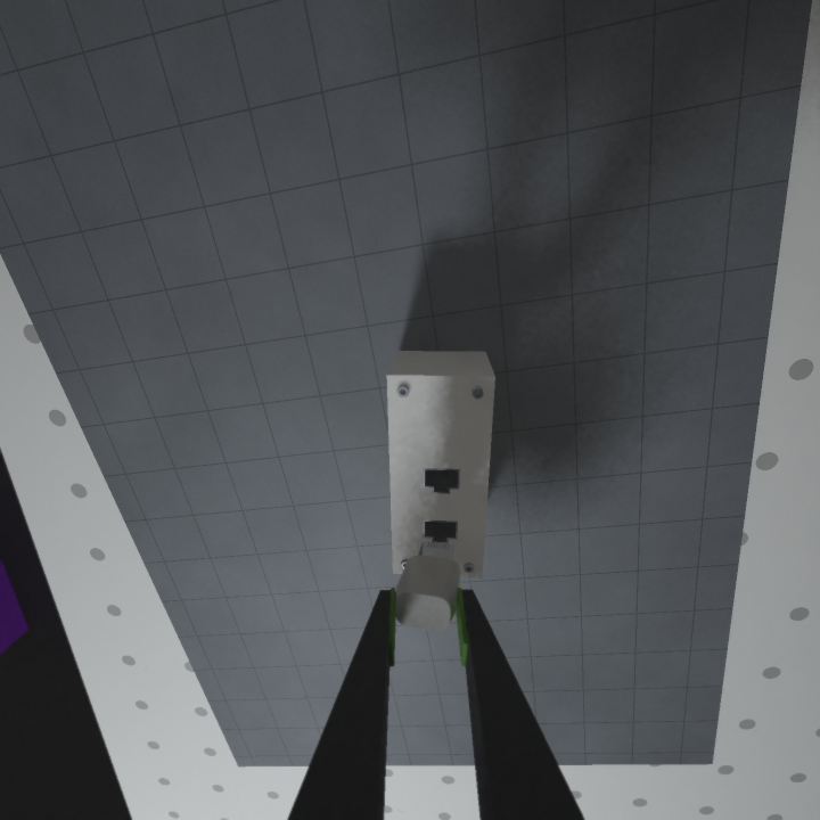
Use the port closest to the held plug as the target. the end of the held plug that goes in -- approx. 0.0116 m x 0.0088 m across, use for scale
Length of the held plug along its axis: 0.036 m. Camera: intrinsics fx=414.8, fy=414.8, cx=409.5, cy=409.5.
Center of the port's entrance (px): (440, 529)
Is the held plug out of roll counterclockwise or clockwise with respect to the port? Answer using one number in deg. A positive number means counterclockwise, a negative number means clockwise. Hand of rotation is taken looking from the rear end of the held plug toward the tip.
0
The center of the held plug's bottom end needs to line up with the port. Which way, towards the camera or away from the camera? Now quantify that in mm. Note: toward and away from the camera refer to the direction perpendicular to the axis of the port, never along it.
Towards, 0.8 mm
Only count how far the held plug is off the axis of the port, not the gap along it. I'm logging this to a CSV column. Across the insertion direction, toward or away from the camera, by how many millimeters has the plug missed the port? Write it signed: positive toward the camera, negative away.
-0.8
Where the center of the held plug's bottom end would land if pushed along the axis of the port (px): (439, 531)
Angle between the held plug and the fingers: 25°
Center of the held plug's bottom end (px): (438, 551)
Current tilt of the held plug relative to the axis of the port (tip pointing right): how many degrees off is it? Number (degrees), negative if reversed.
+6
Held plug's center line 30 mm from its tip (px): (425, 599)
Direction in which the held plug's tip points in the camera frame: [0.19, -0.13, 0.97]
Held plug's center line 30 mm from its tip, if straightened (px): (436, 620)
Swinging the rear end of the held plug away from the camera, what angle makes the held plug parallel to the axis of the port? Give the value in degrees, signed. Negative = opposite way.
+13
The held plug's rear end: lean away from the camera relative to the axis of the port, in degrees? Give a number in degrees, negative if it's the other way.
-13
